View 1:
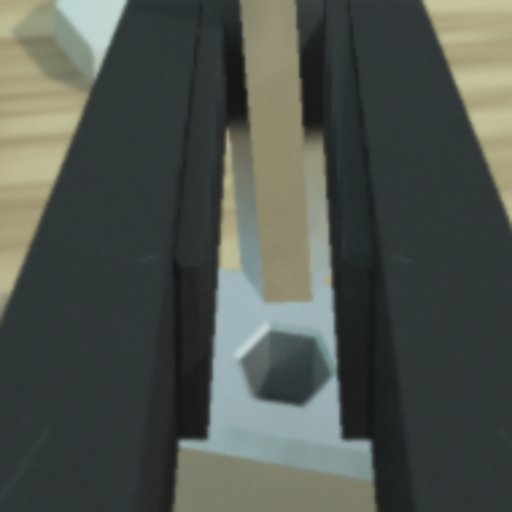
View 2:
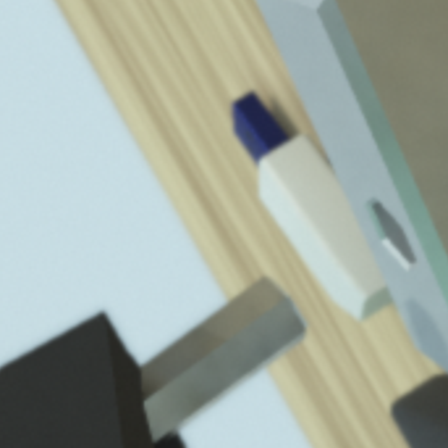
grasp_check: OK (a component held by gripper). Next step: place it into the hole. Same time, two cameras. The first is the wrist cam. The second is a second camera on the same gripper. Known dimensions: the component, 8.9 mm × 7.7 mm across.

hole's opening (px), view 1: (285, 363)
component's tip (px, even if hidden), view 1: (288, 271)
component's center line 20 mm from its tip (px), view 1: (277, 117)
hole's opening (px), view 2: (391, 234)
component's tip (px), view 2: (288, 304)
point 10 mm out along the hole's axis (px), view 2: (319, 279)
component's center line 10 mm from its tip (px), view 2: (217, 356)
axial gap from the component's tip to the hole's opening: 14.9 mm
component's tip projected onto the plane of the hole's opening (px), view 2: (397, 236)
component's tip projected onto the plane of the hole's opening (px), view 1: (285, 377)
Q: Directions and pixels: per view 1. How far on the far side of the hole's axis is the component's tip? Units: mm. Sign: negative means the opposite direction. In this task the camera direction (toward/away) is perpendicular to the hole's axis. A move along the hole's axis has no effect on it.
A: -1.7
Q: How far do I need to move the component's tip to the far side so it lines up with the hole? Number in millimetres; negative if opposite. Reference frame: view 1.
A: 1.7
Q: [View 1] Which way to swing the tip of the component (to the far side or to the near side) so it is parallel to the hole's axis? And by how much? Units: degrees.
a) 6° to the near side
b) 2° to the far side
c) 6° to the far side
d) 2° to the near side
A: d
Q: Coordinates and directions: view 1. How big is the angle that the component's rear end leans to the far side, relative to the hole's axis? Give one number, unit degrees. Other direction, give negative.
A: -2
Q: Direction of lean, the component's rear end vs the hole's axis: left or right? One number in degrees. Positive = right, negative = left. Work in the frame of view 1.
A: -4
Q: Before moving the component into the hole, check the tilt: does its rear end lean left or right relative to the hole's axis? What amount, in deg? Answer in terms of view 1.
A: 4° left
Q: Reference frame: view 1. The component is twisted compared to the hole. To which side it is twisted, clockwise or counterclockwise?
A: Counterclockwise
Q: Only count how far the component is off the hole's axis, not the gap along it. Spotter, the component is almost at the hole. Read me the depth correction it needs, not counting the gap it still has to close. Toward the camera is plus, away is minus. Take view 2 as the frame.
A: -1.6 mm
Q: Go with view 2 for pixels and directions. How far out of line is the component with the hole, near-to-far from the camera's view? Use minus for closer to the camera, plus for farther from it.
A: -1.6 mm
